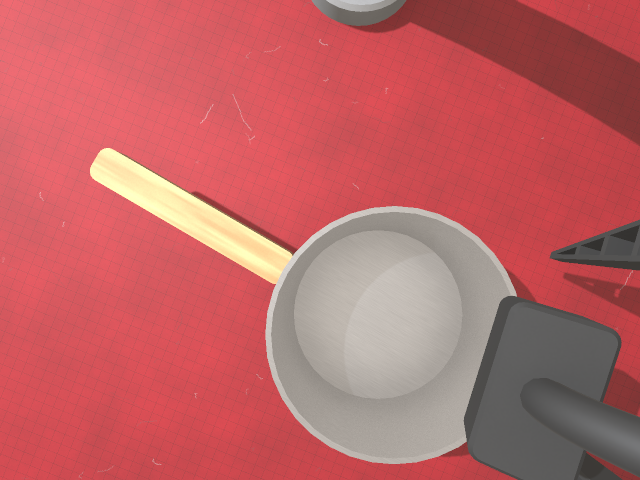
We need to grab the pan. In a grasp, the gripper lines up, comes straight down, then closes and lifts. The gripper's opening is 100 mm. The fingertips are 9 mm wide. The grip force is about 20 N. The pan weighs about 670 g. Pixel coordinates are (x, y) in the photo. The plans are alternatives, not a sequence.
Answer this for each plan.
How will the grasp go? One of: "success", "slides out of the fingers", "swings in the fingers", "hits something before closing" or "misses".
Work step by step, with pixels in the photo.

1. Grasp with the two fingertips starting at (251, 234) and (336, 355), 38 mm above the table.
Way in: a finger hits the pan at (235, 231).
Answer: hits something before closing

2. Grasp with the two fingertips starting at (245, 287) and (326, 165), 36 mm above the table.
Way in: clear.
The fingers overlap it by 23 mm from their tips.
Width at the pads: 22 mm
Once gripped, the pads press on it about 5° from head-on.
Weight: about 670 g
Center of mass: (372, 314), 86 mm horizontally from the middle of where it's gripped
That's more twist than the pads can resist.
Answer: swings in the fingers
